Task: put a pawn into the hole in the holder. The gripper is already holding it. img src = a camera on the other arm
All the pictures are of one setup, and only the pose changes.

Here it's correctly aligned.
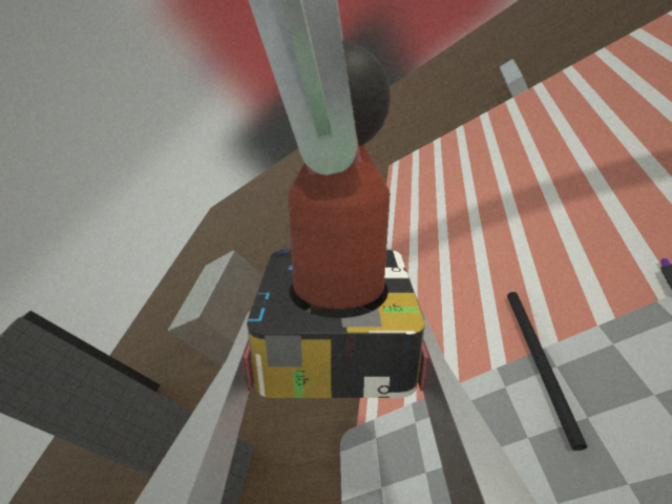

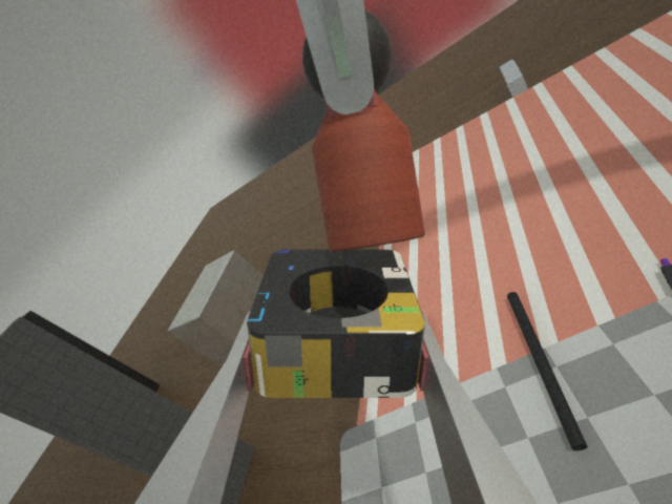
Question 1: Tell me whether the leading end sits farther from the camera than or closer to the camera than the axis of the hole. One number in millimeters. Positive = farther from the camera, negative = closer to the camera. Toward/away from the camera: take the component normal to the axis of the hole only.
-0.6

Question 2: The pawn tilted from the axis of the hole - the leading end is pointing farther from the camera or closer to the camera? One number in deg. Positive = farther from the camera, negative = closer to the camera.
-22.3

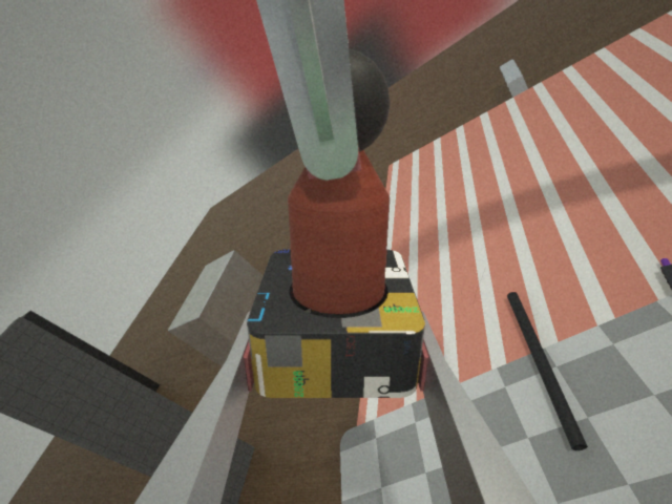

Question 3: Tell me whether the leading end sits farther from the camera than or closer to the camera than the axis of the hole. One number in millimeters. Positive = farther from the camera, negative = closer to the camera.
-1.0

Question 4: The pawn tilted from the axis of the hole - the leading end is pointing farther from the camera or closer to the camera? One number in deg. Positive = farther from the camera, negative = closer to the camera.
-1.1

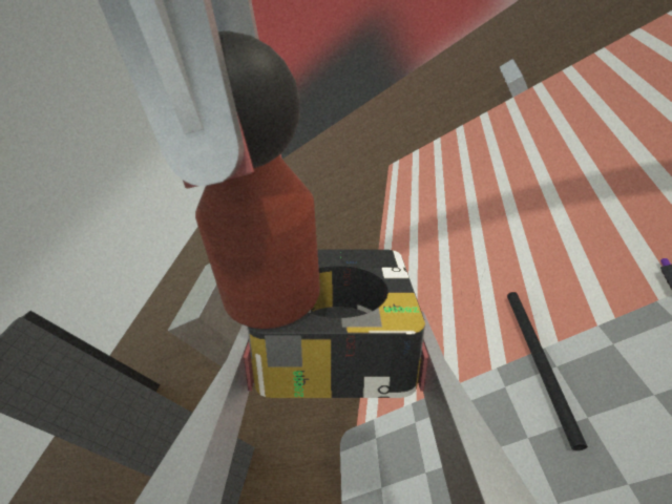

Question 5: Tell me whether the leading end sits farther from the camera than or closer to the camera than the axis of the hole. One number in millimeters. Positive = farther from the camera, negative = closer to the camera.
-4.9

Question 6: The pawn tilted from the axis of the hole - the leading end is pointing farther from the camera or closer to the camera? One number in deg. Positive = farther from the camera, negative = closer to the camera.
14.2
